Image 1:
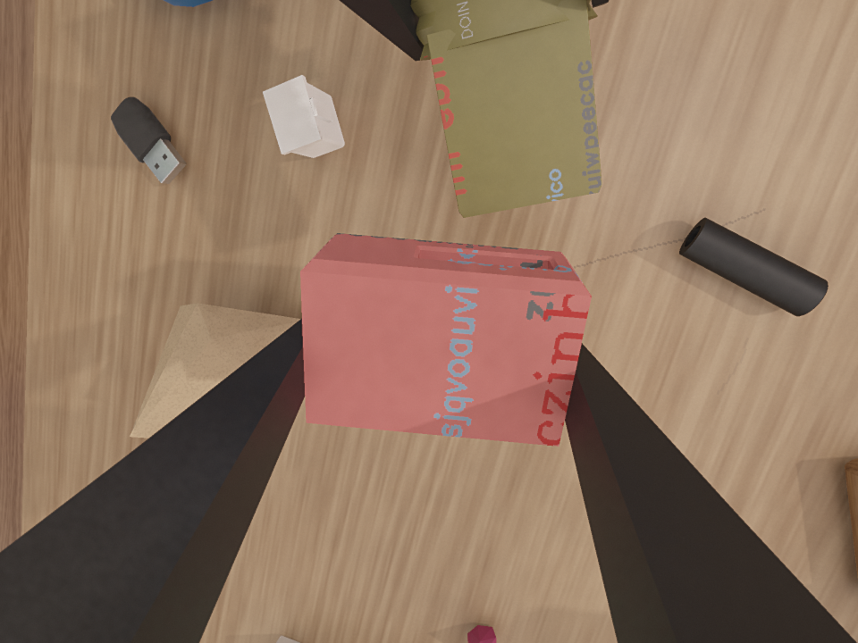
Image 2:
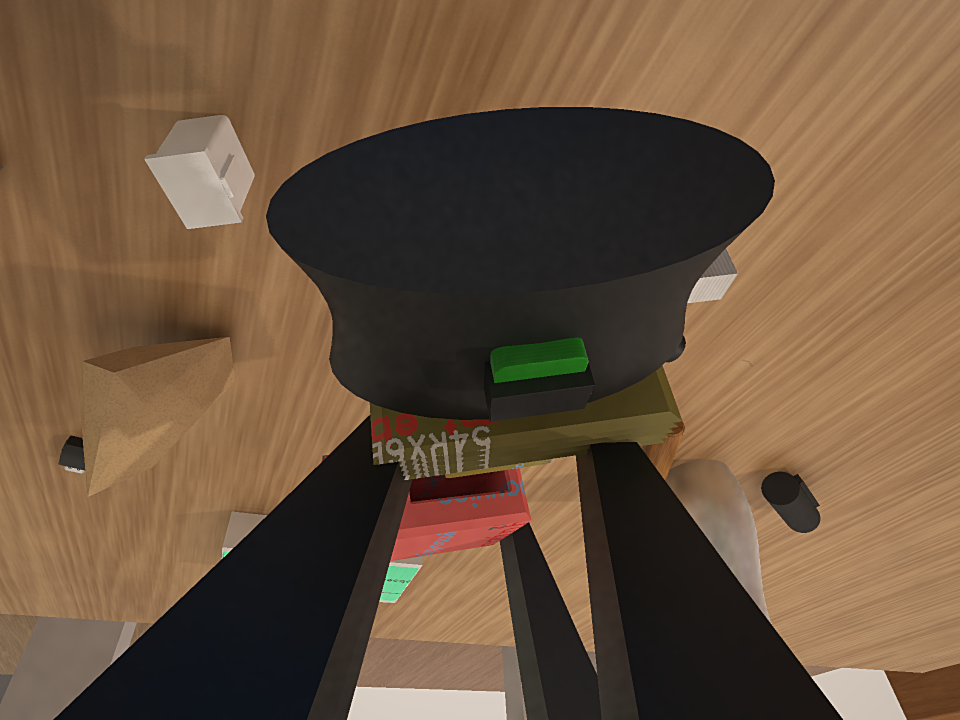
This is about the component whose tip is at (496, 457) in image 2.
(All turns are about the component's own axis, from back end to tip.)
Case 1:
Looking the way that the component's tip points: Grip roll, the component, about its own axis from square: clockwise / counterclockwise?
counterclockwise

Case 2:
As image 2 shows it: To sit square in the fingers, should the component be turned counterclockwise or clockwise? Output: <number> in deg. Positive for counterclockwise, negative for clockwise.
-14.3

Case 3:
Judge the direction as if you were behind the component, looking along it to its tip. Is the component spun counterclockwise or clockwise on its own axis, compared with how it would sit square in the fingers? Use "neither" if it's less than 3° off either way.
counterclockwise
